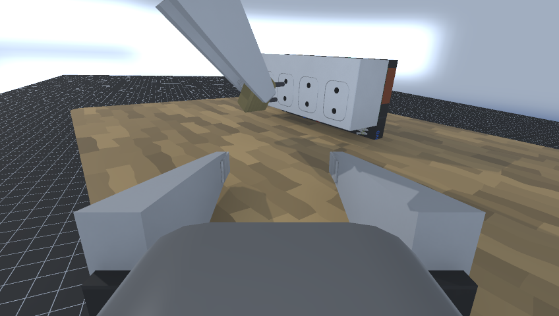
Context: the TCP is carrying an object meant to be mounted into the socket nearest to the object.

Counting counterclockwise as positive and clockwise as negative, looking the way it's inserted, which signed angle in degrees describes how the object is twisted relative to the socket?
-31°
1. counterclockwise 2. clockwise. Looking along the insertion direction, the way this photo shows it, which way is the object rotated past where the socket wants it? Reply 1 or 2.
2
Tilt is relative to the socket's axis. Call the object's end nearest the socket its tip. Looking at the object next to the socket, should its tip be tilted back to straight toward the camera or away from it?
Its tip should be tilted back toward the camera.
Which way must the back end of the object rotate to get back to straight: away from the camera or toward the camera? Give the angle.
Away from the camera, 4°
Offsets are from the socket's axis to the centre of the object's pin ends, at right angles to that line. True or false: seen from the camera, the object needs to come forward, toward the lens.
True
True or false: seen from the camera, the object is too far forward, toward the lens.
False
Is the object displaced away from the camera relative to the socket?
Yes
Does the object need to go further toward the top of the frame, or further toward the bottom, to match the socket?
Further toward the bottom
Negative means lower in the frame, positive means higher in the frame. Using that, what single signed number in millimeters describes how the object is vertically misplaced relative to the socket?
+4.6 mm
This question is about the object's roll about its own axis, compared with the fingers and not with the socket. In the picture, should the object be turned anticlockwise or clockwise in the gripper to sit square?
anticlockwise
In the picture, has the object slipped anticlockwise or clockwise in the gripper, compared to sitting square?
clockwise
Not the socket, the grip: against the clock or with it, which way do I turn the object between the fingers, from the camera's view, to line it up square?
against
